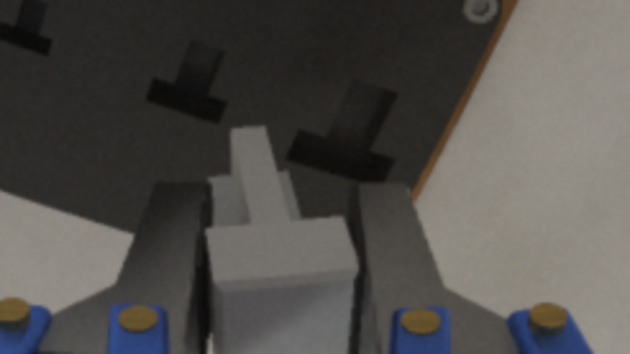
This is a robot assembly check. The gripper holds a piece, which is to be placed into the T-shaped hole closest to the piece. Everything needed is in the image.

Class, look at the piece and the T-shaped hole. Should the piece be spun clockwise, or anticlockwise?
clockwise
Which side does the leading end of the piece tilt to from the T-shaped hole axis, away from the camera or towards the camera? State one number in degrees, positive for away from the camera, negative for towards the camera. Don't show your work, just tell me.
-3
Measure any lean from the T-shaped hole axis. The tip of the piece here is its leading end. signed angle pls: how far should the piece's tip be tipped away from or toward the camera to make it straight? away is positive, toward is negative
+3°
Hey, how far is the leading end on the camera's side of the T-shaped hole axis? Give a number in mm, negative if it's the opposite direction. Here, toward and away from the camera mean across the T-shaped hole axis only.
-6
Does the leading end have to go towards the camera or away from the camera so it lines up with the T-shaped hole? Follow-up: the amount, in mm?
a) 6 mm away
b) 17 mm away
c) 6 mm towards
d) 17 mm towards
c
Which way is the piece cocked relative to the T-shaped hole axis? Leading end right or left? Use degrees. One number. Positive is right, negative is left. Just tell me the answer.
-7
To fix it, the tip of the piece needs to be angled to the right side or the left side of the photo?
It needs to be angled to the right side.
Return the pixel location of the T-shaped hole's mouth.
[194, 79]
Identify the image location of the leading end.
[248, 159]
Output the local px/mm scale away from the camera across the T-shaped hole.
4.8
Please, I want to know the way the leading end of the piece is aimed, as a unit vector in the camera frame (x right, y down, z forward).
[-0.13, -0.39, 0.91]
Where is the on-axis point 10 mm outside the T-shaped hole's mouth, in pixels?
[192, 105]
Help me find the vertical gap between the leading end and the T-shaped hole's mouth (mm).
19 mm
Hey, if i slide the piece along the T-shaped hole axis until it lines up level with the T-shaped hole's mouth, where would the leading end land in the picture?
[246, 107]
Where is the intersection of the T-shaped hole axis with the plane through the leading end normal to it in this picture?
[190, 129]
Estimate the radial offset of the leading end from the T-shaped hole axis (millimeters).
11 mm
